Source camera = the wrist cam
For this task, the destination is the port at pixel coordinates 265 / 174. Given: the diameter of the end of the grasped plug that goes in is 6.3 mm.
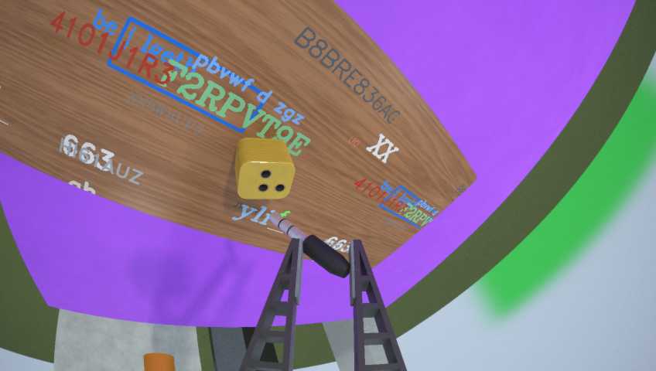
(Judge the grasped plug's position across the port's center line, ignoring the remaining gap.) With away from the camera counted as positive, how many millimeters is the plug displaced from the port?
-5.3 mm

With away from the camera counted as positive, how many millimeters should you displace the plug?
5.3 mm

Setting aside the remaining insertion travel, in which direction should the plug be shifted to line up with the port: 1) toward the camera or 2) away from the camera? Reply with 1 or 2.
2

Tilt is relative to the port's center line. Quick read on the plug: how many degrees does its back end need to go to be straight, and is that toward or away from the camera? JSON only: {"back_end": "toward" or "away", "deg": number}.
{"back_end": "away", "deg": 2}

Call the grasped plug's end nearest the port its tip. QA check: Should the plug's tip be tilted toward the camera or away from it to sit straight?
The tip should be tilted 2° toward the camera.

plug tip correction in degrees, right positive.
29

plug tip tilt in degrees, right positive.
-29

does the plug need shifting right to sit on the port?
yes

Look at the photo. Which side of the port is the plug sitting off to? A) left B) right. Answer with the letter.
A
